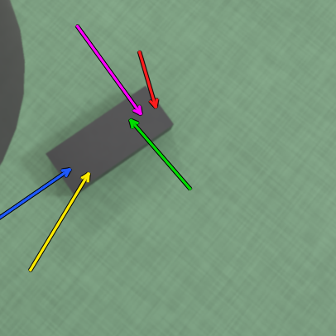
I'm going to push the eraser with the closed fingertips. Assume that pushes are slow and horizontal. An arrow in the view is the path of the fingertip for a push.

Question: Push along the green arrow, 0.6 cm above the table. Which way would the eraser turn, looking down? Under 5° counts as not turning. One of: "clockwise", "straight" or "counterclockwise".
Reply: counterclockwise
